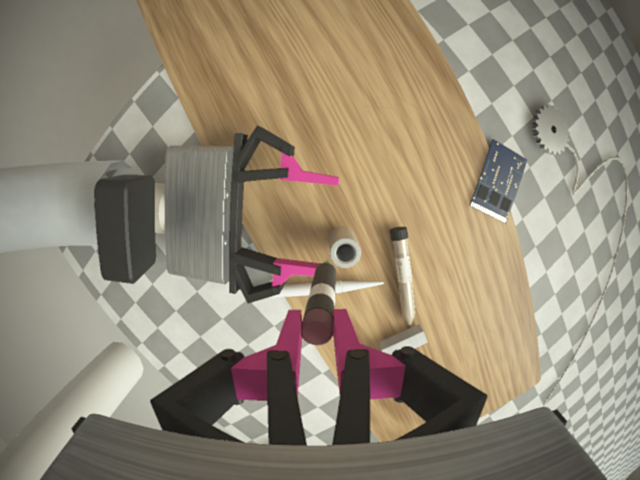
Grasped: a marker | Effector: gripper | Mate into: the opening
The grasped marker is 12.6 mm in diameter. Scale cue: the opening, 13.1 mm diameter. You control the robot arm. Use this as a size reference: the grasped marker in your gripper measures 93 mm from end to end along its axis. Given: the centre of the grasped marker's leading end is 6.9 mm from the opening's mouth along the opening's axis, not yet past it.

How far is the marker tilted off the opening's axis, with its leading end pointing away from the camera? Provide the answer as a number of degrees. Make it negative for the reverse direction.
0
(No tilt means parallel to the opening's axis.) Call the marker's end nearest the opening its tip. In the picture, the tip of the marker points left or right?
right
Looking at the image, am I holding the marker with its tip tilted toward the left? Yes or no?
No
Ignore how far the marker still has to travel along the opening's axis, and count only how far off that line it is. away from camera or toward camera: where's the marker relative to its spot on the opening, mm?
away from camera, 1 mm
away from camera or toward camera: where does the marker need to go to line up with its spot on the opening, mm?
toward camera, 1 mm
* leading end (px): (327,260)
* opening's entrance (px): (345,253)
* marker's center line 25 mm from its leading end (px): (325,273)
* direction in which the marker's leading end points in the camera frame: [0.07, -0.23, 0.97]
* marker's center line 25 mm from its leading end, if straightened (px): (327,273)
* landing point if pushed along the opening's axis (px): (327,257)
